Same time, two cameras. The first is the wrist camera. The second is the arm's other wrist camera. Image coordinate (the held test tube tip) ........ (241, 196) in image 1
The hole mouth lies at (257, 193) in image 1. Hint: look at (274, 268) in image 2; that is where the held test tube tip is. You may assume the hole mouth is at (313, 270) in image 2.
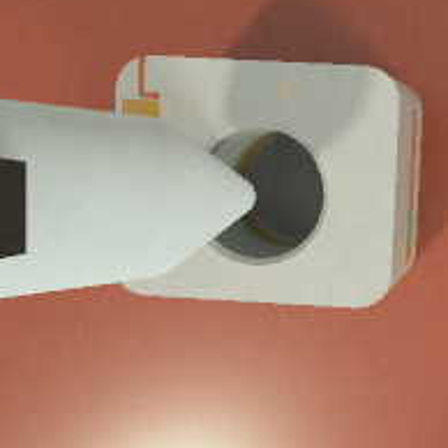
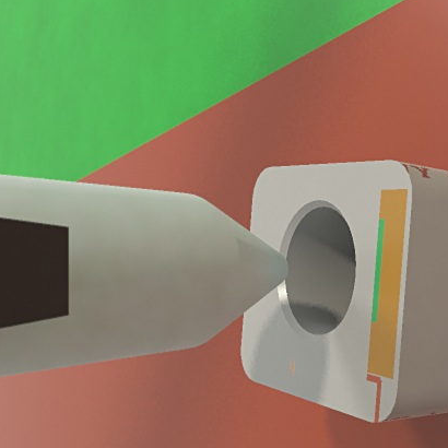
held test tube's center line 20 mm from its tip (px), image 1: (155, 196)
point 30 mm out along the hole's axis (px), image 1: (190, 204)
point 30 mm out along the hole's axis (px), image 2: (159, 263)
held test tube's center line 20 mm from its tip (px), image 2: (192, 270)
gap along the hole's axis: 8.5 mm
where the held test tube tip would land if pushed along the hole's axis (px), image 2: (313, 270)
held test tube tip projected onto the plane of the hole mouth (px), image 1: (257, 193)
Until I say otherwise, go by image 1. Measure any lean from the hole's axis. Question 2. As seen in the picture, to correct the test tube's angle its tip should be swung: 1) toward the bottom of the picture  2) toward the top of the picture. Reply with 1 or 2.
2
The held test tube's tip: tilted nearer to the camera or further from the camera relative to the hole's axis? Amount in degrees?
19° nearer
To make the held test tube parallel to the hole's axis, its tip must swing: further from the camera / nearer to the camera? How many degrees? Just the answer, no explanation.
19° further
